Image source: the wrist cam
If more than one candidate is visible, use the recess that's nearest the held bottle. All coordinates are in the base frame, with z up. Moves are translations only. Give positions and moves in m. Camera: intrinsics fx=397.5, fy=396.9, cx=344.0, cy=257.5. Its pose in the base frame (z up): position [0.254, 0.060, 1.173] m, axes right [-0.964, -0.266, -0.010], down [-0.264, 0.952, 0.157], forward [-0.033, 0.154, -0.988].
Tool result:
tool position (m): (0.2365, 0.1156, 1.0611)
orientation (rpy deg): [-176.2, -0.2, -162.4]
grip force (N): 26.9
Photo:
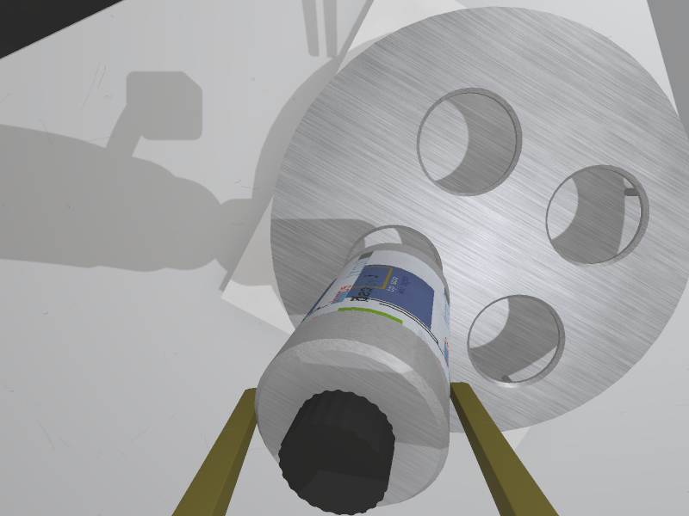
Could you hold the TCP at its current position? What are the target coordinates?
(0.2365, 0.1156, 1.0611)
